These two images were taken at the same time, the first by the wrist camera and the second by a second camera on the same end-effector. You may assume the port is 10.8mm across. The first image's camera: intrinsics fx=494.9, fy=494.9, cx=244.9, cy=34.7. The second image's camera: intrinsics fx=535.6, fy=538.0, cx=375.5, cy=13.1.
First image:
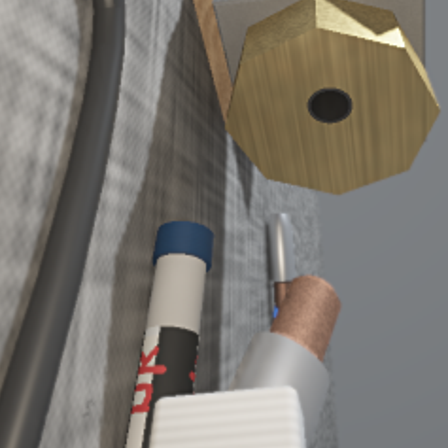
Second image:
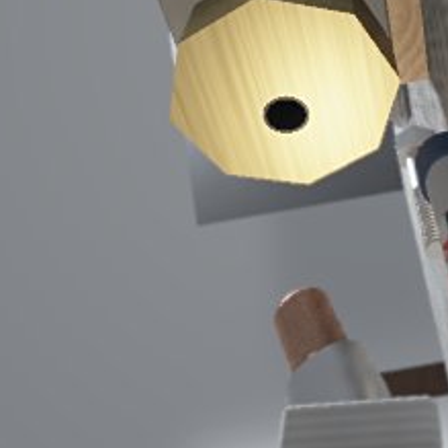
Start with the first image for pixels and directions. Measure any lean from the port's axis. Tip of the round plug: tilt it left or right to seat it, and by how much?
Left by 22°
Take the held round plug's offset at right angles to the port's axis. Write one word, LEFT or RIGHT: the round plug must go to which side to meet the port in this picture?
RIGHT
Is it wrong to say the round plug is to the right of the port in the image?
Yes
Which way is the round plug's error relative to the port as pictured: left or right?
Left
